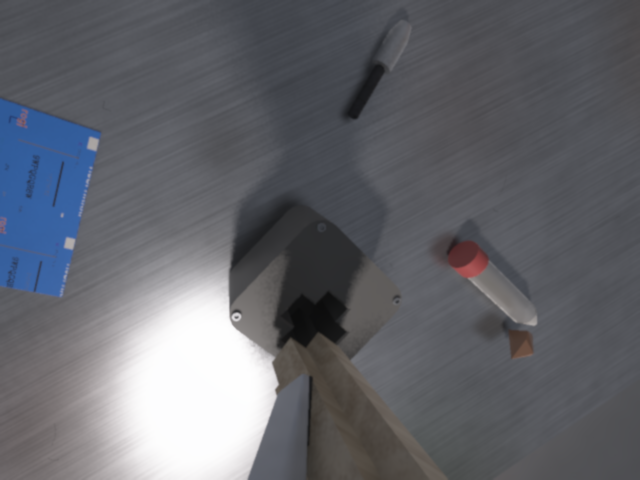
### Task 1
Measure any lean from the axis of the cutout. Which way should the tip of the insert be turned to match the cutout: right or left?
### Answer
Right
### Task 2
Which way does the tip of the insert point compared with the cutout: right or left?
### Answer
Left
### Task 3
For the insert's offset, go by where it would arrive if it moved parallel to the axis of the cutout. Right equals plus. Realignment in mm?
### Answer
11.4 mm
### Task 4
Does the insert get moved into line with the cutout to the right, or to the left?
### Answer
right
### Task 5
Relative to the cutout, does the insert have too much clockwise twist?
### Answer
No.
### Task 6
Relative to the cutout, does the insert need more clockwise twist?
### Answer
Yes.
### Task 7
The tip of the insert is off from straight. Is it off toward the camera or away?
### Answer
away
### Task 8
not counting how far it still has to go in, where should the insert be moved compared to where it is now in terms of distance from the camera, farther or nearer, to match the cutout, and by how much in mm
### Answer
nearer, 10.8 mm
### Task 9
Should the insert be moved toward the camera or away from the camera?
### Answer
toward the camera
